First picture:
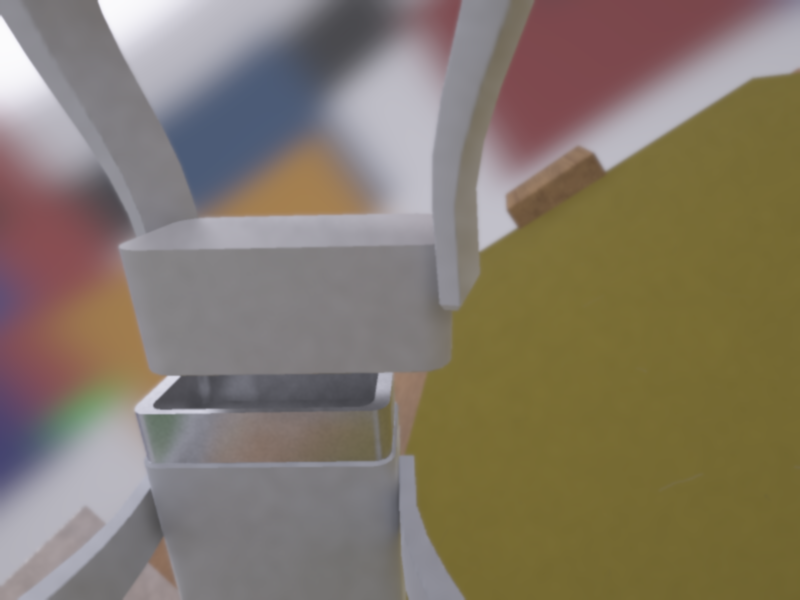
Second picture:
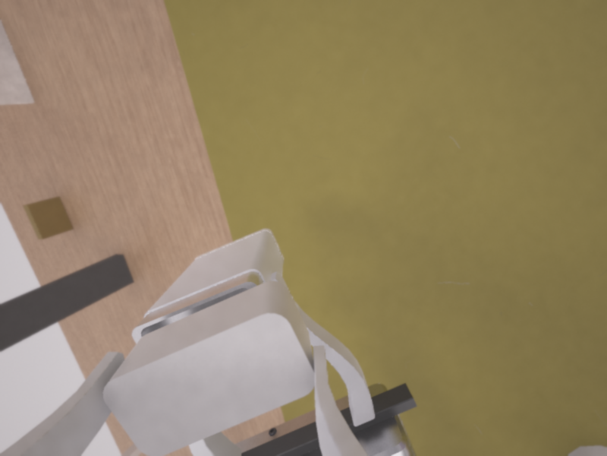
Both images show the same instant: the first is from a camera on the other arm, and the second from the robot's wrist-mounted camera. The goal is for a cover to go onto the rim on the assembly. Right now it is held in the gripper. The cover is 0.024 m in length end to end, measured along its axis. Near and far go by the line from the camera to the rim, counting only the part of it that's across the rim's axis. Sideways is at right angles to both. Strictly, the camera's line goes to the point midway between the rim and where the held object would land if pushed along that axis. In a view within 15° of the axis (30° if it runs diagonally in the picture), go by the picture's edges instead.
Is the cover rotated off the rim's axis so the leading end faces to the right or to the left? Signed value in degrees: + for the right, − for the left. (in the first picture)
0
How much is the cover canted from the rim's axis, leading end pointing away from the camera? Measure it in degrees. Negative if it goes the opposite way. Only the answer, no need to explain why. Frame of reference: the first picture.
2
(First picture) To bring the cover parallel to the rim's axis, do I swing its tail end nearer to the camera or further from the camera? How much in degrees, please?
further, 2°
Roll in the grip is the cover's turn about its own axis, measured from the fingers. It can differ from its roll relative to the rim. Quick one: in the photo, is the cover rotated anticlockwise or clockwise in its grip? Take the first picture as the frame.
It's rotated anticlockwise in its grip.
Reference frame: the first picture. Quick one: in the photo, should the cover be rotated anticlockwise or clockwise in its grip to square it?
It should be rotated clockwise in its grip.
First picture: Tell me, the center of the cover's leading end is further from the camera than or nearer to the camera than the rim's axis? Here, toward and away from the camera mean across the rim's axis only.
nearer
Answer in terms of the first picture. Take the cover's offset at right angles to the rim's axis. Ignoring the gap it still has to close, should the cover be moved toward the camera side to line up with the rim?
No
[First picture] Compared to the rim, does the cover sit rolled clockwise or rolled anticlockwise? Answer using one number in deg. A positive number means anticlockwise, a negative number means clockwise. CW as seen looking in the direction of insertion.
1
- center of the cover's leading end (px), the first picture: x=310, y=339
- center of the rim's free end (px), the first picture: x=274, y=381
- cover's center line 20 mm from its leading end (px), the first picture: x=301, y=249
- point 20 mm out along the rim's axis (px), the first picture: x=262, y=300
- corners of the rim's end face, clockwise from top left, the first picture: x=126, y=414, x=185, y=359, x=394, y=355, x=388, y=410
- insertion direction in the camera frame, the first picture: [0.03, 0.95, 0.32]
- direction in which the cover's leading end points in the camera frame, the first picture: [0.02, 0.93, 0.36]
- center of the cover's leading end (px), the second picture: x=224, y=342
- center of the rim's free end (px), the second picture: x=204, y=331
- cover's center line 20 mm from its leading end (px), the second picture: x=213, y=378
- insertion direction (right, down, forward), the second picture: [-0.04, -0.21, 0.98]
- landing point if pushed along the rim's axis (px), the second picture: x=230, y=326
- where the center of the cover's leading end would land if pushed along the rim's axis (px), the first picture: x=315, y=385
